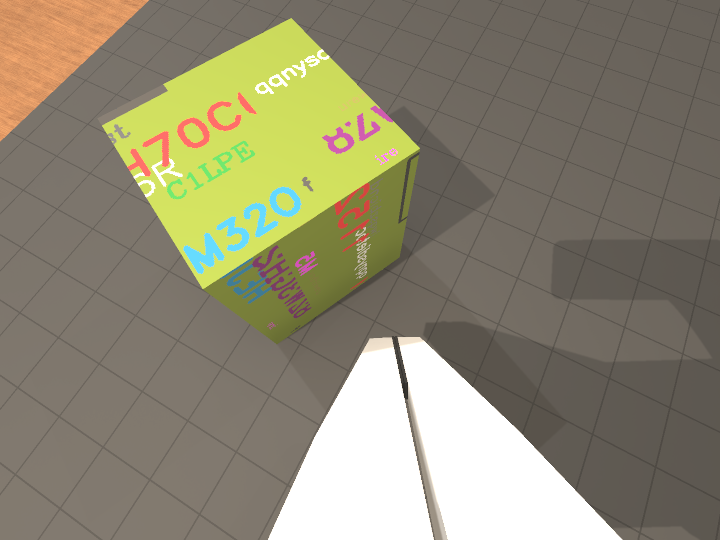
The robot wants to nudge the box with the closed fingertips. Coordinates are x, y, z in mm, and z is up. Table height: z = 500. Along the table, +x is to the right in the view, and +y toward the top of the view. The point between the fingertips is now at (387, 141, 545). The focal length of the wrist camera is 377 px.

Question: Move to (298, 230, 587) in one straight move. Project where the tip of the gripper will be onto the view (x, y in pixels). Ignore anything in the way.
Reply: (139, 71)

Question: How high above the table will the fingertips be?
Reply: 87 mm

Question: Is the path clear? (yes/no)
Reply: no

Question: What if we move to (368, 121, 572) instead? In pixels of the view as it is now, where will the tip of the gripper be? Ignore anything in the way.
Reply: (334, 397)

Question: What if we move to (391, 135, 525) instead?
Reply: (402, 366)
